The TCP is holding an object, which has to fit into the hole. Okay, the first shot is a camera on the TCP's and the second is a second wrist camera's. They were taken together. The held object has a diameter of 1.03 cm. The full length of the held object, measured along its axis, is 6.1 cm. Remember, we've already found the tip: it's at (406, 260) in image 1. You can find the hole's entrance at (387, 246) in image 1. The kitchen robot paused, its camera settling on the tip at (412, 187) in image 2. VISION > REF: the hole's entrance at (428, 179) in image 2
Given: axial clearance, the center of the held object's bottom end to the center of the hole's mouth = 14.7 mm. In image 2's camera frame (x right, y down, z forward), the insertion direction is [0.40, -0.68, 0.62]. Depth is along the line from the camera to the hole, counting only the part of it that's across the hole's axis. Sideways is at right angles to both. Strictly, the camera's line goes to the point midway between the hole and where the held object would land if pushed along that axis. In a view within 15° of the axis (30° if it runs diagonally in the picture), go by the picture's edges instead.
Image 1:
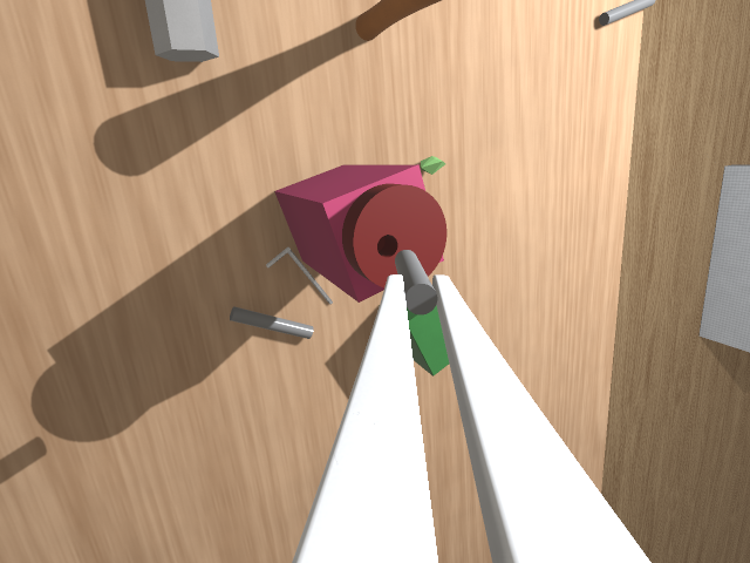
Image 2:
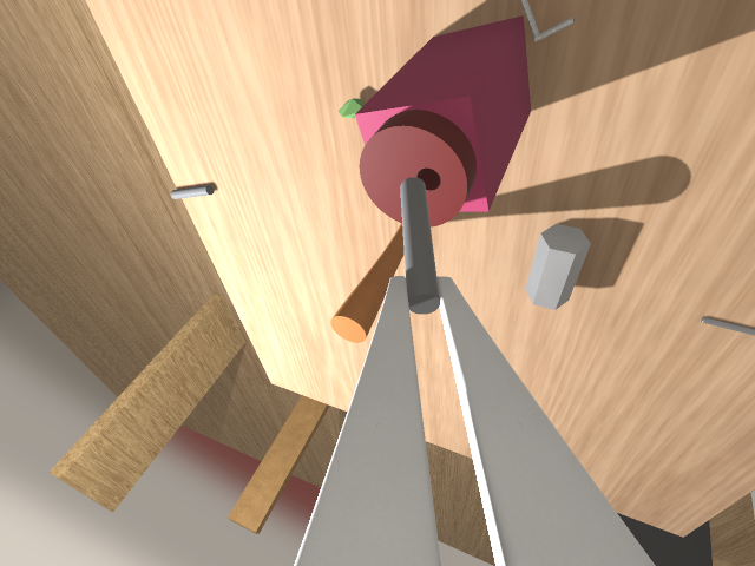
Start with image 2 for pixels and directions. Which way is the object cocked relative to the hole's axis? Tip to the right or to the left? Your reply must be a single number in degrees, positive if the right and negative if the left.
-22

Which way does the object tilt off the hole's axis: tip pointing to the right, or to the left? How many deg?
22° left

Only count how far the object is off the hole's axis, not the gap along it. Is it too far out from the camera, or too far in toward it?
Too far in toward the camera, 3.2 mm.
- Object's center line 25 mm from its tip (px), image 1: (411, 273)
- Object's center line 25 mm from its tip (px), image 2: (416, 228)
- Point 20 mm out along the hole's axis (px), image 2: (412, 205)
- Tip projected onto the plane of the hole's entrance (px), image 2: (424, 169)
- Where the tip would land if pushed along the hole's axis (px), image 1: (391, 254)

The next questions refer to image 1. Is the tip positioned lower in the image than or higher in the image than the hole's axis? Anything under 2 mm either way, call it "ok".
Lower
